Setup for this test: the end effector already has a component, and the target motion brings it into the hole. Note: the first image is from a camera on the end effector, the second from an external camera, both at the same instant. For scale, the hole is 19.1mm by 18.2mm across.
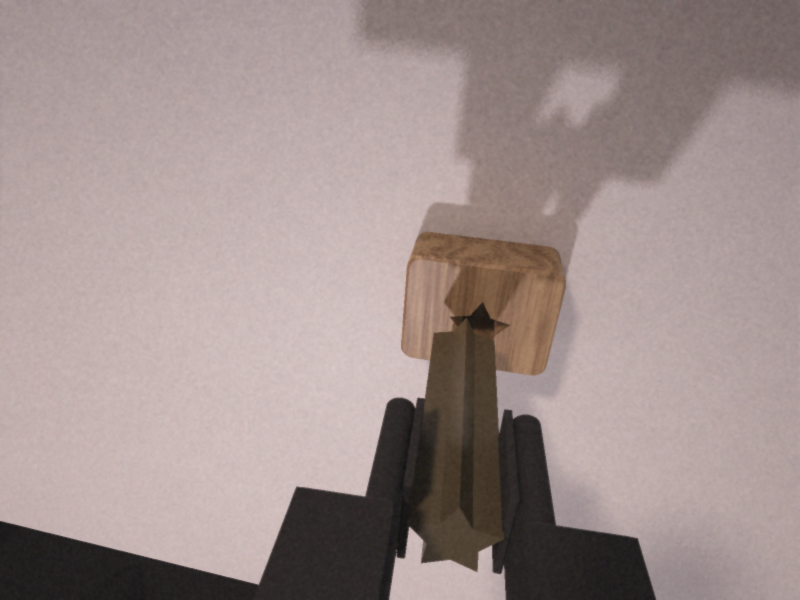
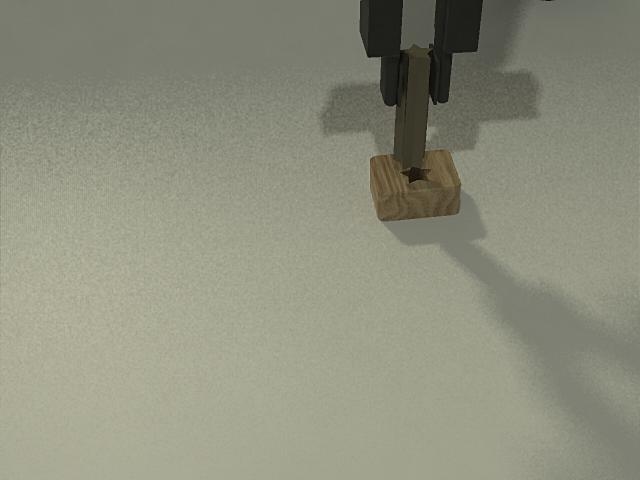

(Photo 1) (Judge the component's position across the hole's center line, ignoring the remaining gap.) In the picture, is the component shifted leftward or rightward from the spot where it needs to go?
It's shifted leftward.
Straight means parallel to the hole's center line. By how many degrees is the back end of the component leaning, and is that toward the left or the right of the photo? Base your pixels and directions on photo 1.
2.1°, toward the right.
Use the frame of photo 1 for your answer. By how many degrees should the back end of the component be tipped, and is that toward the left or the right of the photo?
2.1°, toward the left.
